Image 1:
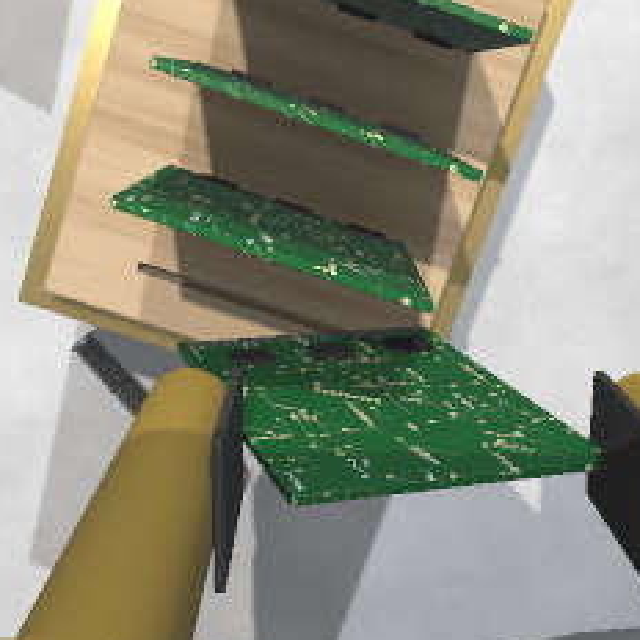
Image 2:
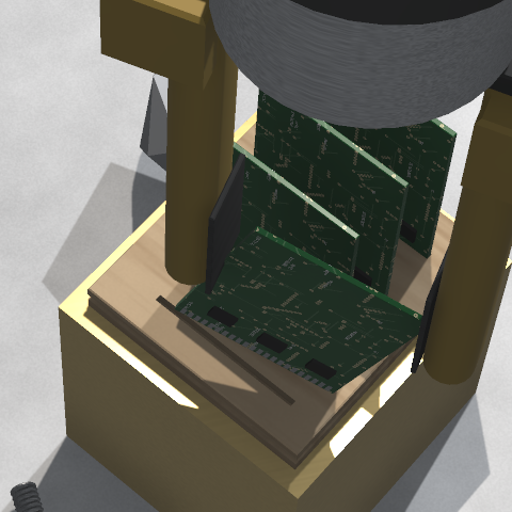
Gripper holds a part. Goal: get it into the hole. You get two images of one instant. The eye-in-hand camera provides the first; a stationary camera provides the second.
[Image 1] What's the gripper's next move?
Swing the part's back end 18° left and 5° toward the top of the picture, pivoting on its leading end. Twist it 18° clockwise, as seen from its back end. Shift the part 9.1 mm left and 3.5 mm toward the top of the picture. Then slide it straight in.
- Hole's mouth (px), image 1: (256, 304)
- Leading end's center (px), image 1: (303, 337)
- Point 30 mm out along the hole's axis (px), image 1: (247, 337)
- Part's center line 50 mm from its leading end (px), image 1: (407, 433)
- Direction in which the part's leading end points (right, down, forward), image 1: [-0.34, -0.35, 0.87]
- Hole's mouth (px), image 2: (224, 349)
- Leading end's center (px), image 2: (254, 349)
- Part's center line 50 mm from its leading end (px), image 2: (317, 297)
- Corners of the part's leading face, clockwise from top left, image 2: (177, 304), (333, 387), (331, 393), (175, 310)
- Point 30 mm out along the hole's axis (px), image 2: (228, 296)
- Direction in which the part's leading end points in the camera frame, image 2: [-0.29, 0.33, 0.90]
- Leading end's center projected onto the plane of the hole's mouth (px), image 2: (252, 373)
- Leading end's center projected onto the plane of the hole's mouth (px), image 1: (304, 322)
